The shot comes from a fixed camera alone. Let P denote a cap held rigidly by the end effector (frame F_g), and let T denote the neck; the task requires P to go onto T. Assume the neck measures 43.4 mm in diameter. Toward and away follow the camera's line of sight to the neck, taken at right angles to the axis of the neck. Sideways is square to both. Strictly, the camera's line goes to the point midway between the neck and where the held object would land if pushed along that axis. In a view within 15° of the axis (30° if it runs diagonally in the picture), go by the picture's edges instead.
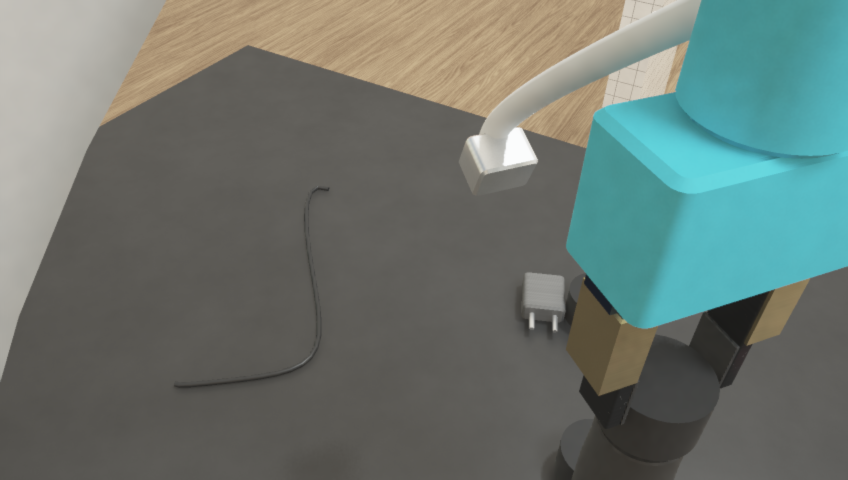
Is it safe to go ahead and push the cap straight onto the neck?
Yes. It's lined up and straight, so guide it straight on.
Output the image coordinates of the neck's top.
(643, 423)
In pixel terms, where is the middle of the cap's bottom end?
(646, 414)
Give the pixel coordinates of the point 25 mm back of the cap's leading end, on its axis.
(659, 381)
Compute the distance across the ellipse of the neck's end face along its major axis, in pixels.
95 px
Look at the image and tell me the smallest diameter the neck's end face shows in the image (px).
69 px
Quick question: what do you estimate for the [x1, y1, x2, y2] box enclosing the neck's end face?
[598, 387, 688, 463]
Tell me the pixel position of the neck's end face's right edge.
(687, 443)
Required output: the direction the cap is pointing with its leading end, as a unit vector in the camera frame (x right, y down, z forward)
[-0.02, 0.75, 0.66]
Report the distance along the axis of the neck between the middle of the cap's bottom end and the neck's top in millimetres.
6.7 mm
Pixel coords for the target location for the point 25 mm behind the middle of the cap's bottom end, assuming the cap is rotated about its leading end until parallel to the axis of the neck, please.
(659, 381)
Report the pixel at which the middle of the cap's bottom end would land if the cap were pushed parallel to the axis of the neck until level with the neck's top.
(643, 423)
